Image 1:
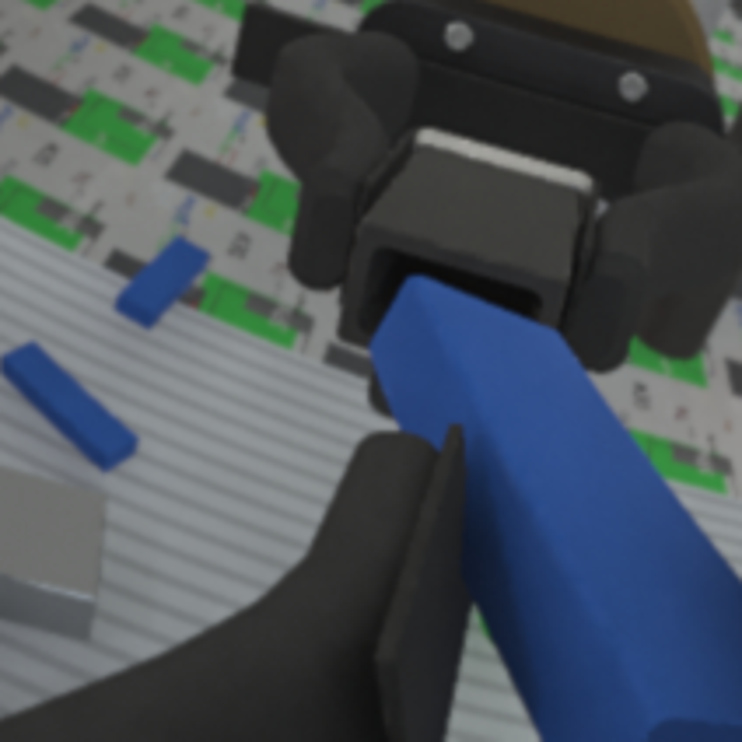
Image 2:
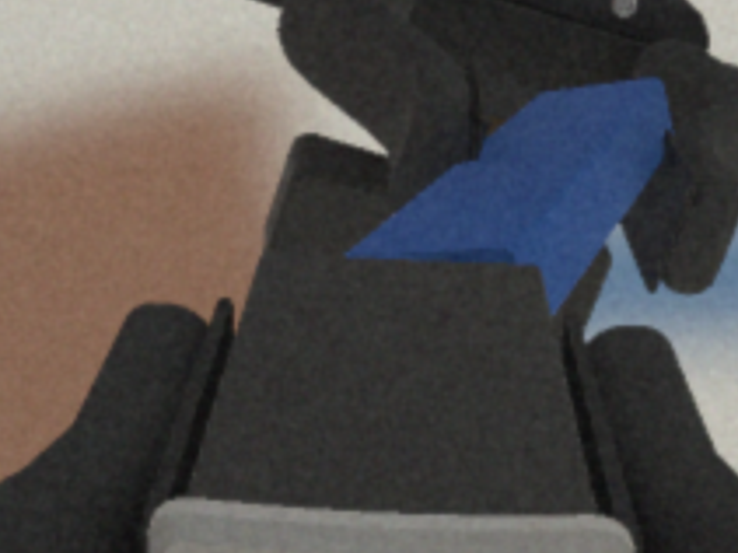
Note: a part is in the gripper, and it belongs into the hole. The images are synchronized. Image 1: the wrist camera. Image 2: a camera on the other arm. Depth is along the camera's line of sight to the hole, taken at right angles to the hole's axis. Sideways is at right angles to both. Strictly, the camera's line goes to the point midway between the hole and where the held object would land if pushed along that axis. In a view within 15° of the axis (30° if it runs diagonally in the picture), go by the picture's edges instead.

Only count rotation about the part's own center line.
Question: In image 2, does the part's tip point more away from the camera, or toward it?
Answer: toward

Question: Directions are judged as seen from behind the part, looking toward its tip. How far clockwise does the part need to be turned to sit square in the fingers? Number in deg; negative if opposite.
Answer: -33
